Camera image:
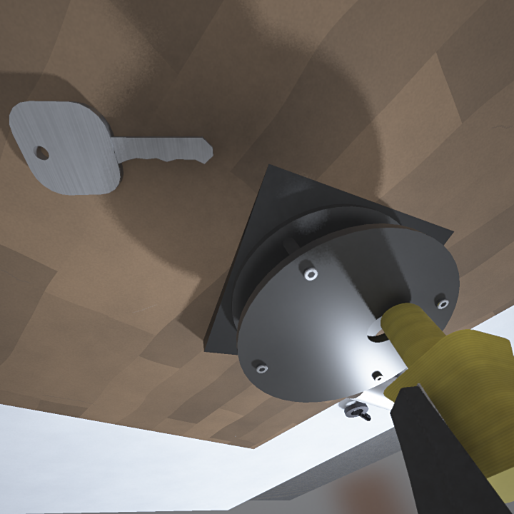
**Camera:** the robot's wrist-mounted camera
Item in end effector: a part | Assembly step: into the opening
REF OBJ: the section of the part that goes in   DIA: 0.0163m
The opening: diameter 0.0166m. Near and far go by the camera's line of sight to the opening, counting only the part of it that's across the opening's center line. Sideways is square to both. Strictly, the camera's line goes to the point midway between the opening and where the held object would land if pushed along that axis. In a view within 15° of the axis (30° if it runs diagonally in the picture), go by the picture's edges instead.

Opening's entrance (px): (385, 328)
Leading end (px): (400, 317)
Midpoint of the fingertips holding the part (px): (458, 392)
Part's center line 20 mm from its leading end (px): (434, 362)
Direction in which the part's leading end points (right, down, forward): [-0.05, -0.54, 0.84]
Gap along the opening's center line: 2 mm
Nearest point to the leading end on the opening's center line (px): (388, 331)
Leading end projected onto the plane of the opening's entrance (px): (396, 314)
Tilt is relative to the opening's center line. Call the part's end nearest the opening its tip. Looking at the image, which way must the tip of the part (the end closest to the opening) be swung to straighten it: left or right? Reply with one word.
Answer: left
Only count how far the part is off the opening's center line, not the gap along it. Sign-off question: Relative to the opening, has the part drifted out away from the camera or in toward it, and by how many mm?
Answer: In toward the camera, 3 mm
